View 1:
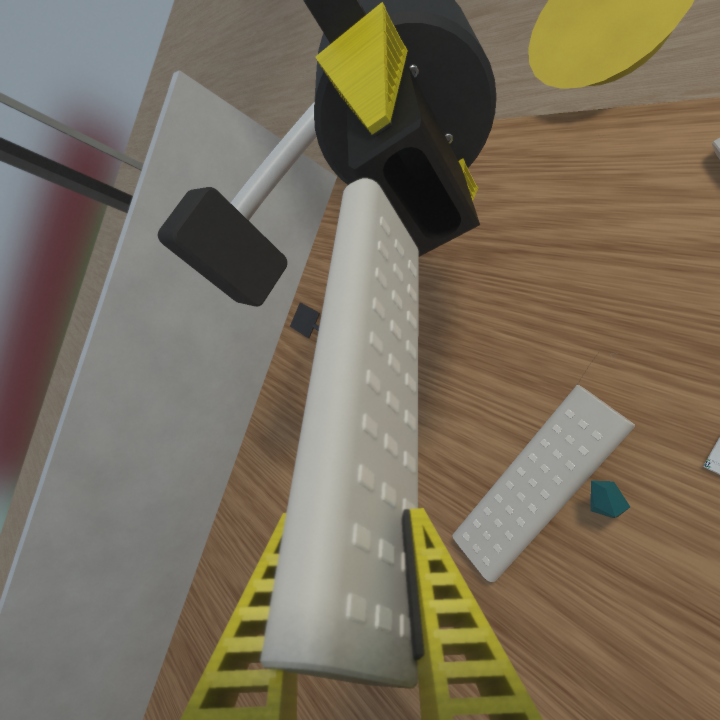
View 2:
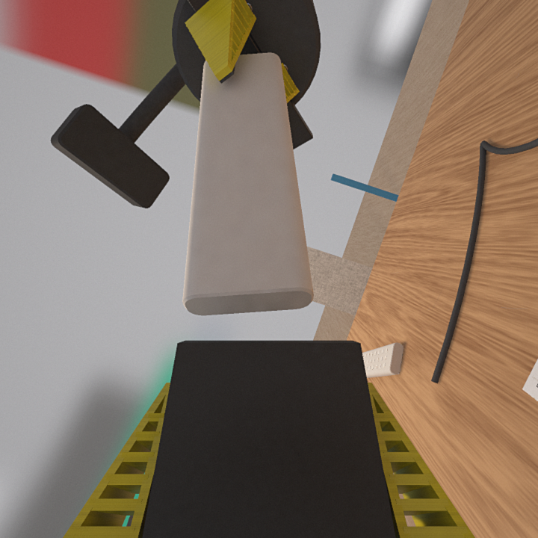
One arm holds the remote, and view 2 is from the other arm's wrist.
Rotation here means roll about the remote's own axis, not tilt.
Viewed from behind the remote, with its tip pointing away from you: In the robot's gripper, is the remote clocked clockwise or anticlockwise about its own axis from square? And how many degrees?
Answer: 31° anticlockwise

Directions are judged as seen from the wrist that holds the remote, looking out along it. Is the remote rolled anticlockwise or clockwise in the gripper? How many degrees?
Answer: 31° anticlockwise
